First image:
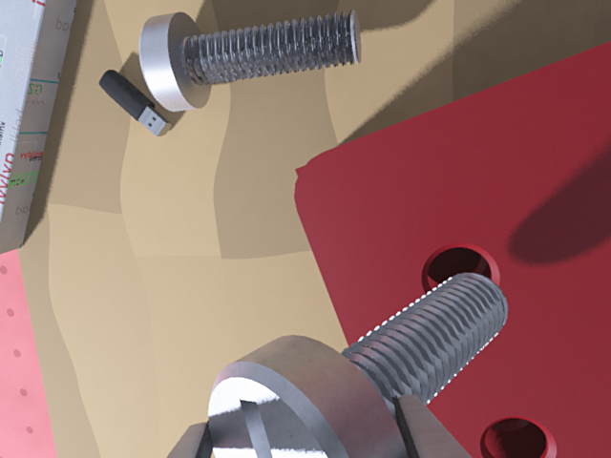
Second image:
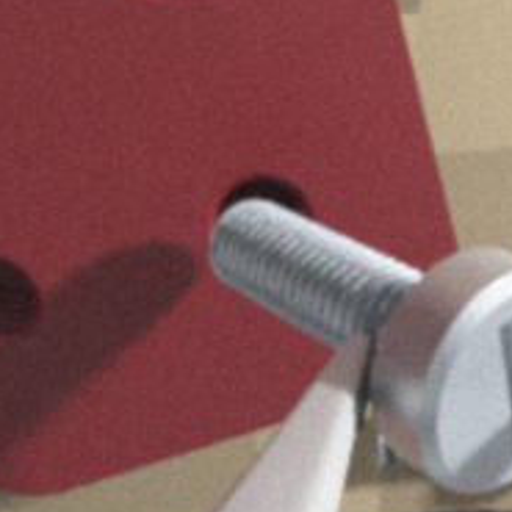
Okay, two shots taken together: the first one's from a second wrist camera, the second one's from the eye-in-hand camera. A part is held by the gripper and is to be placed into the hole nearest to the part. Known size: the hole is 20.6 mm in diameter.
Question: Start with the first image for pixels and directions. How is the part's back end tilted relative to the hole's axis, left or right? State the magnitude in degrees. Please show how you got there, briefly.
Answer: Tip at [475, 303]
50 mm back along its center line: [378, 382]
If it were straight, that would be at [506, 399]
The difference has a component of 121.1 px left
At about 4.97 px/mm, that's 121.1 / 4.97 = 24.4 mm
Its back end leans asin(24.4 / 50) = 29° that way, so its tip points right
So: Left, 29 deg

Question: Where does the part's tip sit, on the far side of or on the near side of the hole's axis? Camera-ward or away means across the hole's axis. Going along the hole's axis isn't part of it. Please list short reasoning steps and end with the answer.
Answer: The first image: tip at [475, 303], hole at [459, 278]
The second image: tip at [248, 242], hole at [261, 222]
Let g be the gap along the axis, d the offset away from the first image's camera, and s the offset to the right in the first image
s ≈ 2.2 mm
In the first image it looks 7.9 mm out along the axis: 0.32 g + 0.95 d - 0.02 s = 7.9
In the second image it looks 4.3 mm out along the axis: 0.34 g - 0.91 d + 0.24 s = 4.3
Solving: g = 17.6 mm, d = 2.4 mm
So: Far side

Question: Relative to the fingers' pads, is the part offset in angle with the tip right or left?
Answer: Right

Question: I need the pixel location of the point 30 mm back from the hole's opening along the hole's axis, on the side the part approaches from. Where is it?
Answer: [469, 314]

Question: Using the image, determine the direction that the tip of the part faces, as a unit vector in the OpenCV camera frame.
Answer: [0.68, -0.23, 0.70]

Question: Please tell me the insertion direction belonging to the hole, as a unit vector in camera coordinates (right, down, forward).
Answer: [0.23, -0.22, 0.95]

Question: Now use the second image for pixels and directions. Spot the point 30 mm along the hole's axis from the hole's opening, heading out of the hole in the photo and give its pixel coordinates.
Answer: [263, 272]

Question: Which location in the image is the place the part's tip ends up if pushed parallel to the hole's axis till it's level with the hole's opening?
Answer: [249, 215]

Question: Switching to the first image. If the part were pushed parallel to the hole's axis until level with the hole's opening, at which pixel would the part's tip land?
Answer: [468, 283]

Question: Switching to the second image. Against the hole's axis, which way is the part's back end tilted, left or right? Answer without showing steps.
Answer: Right

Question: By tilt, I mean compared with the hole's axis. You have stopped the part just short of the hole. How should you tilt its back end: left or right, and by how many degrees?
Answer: Left, 30°
